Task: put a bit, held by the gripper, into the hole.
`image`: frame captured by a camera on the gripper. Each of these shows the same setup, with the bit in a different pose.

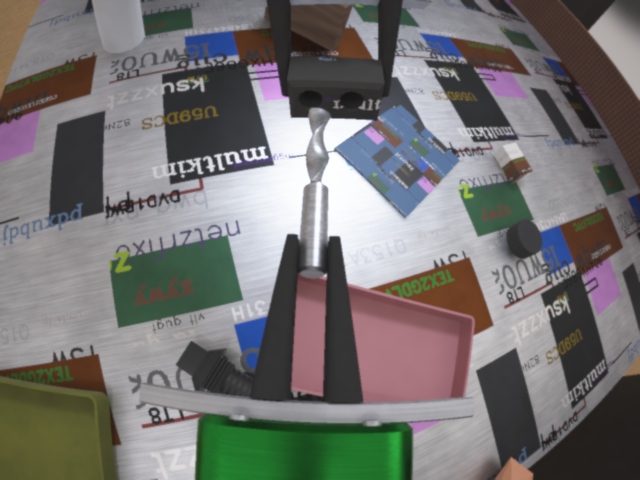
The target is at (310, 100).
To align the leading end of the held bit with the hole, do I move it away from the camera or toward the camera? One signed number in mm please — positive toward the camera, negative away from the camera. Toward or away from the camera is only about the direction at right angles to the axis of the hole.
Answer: -3.8
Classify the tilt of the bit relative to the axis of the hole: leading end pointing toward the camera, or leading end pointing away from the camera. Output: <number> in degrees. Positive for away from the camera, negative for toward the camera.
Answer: 3
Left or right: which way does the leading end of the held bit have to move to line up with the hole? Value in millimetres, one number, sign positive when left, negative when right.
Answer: 4.5

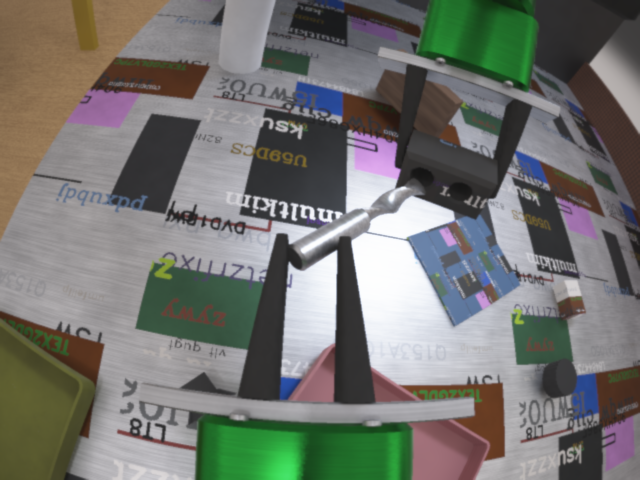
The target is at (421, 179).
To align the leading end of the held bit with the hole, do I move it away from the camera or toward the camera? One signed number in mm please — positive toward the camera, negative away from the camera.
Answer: 2.7
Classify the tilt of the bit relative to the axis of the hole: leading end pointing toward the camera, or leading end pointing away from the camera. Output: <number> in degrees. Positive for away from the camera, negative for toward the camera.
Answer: 14
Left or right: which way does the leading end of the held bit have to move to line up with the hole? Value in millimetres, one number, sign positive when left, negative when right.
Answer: -0.4

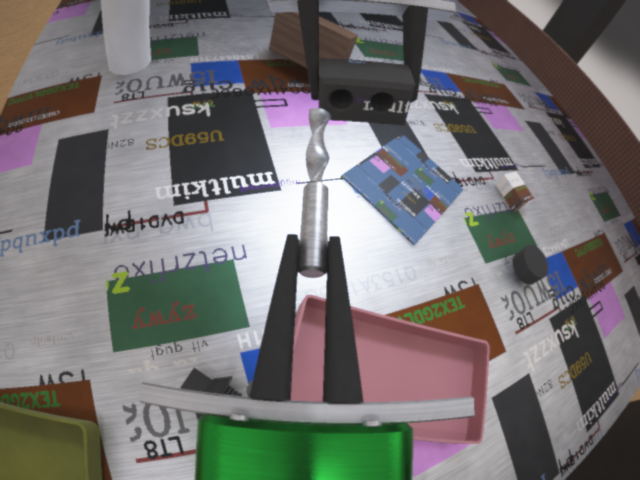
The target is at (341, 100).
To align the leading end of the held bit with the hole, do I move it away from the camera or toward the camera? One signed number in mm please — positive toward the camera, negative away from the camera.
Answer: -1.0
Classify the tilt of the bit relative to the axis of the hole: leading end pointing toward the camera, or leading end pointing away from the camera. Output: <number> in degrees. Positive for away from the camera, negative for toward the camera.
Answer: -4
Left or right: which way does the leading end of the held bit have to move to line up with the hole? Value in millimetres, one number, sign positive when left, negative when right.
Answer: -9.4
